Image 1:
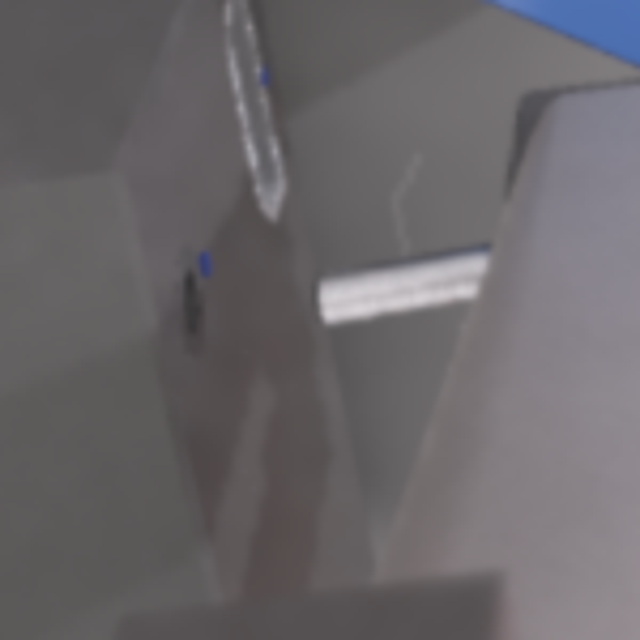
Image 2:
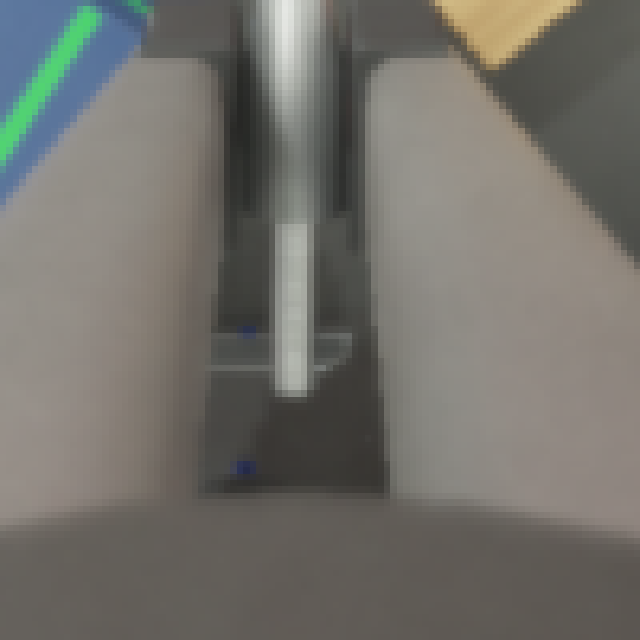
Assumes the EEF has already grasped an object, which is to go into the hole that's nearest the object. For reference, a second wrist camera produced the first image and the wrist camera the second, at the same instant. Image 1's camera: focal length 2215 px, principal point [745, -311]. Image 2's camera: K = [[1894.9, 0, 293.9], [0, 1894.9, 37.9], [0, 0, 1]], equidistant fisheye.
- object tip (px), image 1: [315, 300]
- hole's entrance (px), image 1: [190, 301]
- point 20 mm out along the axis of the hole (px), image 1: [453, 264]
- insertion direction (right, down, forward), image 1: [-0.99, 0.13, -0.03]
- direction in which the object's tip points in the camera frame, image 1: [-0.98, 0.15, -0.10]
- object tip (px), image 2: [293, 392]
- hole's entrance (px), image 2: [244, 494]
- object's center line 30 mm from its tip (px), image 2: [294, 80]
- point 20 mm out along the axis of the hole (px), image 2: [241, 298]
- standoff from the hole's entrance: 8.0 mm
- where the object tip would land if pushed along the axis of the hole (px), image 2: [293, 466]
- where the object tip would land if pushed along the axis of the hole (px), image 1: [214, 314]

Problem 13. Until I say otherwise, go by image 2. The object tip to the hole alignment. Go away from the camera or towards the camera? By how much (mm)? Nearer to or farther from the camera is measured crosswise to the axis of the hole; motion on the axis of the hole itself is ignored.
towards, 5.5 mm

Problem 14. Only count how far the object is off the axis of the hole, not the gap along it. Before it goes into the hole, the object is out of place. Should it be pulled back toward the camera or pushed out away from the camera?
Pulled back

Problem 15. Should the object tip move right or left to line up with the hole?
left

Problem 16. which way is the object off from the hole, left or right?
right

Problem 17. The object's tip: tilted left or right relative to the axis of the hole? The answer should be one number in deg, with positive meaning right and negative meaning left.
-0.2

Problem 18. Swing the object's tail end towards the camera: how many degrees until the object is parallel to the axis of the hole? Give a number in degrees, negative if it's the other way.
4.4

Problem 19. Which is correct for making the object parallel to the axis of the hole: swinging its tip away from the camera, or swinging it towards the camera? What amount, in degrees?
away, 4.4°
